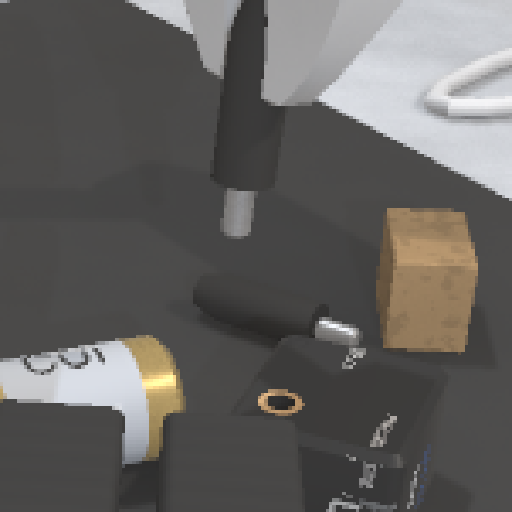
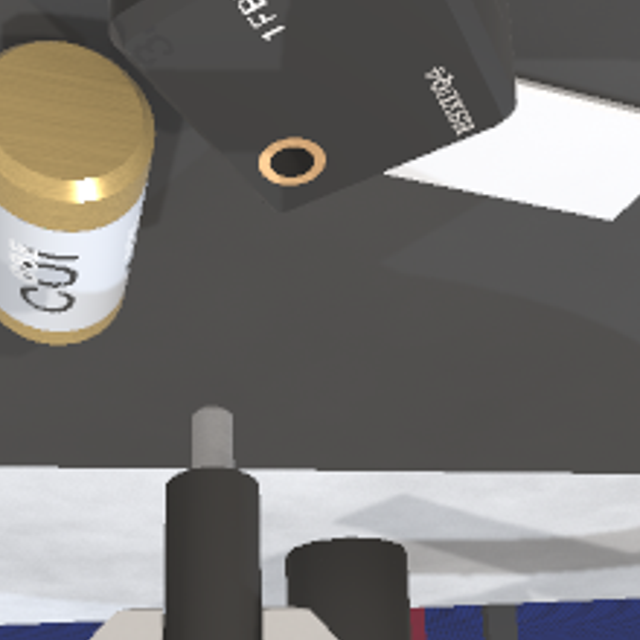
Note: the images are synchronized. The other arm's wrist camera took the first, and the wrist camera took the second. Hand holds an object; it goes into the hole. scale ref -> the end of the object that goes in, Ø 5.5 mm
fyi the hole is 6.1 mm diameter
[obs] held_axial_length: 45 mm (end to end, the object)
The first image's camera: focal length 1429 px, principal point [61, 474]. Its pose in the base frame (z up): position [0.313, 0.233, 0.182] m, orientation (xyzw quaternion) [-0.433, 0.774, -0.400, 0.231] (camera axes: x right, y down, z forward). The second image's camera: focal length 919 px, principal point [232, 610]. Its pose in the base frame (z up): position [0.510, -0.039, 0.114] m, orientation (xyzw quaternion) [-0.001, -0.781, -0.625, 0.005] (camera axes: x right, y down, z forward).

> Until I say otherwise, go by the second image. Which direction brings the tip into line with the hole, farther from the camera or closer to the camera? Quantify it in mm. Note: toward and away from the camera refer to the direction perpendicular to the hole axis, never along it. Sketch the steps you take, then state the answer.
The second image: tip at [212, 413], hole at [292, 162]
The first image: tip at [235, 234], hole at [280, 402]
Let g be the gap along the axis, d the offset away from the second image's camera, and s the offset to the right in the second image
s ≈ -11.2 mm
In the second image it looks 29.5 mm out along the axis: 0.78 g + 0.62 d + 0.03 s = 29.5
In the first image it looks 31.4 mm out along the axis: 0.85 g - 0.36 d - 0.39 s = 31.4
Solving: g = 34.0 mm, d = 5.3 mm
Final answer: 5.3 mm closer
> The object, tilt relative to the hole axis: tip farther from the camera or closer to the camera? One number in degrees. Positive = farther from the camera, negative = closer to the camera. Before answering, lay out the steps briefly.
If it were straight, the object would be seen about 65° from end-on
It's seen about 60° from end-on
Its tail end leans 65 - 60 = 5° closer to the camera, so its tip points farther from the camera
Final answer: 5
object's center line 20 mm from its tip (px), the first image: [249, 133]
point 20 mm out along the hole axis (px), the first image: [288, 314]
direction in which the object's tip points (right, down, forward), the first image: [-0.07, 0.84, 0.53]
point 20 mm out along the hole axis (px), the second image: [295, 294]
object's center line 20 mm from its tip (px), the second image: [212, 552]
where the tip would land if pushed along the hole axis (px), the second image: [211, 190]
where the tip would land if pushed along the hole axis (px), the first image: [225, 385]
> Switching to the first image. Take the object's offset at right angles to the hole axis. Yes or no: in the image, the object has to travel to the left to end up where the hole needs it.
No
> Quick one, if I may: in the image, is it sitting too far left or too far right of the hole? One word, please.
left
